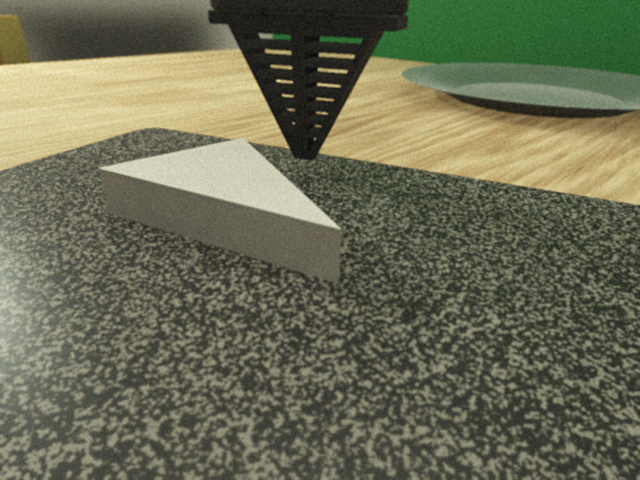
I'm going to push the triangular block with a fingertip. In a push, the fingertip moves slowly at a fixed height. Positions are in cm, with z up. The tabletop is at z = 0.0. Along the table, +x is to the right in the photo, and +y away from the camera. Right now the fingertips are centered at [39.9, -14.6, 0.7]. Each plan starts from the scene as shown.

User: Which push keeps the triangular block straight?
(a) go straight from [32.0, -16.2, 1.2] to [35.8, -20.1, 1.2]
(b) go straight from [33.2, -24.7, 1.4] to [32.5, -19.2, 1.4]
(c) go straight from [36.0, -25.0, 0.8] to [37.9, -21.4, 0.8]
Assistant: (a)
